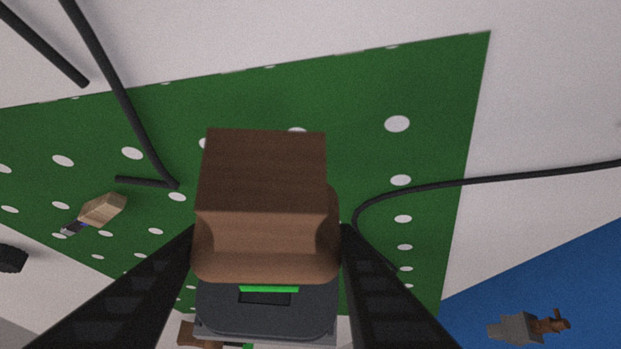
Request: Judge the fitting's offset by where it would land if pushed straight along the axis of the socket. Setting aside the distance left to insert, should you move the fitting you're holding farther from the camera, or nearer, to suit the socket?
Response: Farther
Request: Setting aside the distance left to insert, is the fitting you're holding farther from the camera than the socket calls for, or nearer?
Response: Nearer
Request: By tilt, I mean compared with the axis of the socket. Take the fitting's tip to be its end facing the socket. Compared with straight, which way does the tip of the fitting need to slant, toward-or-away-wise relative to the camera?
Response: Toward the camera
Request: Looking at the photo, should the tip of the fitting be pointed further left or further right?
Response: It should be pointed further right.
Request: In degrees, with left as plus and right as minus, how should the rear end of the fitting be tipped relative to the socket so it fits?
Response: +2°
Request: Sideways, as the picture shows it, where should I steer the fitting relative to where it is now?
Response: Further left
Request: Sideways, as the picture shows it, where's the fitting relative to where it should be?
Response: Too far right
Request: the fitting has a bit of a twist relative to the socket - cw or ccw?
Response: ccw
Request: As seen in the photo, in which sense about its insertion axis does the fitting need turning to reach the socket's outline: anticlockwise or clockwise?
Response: clockwise
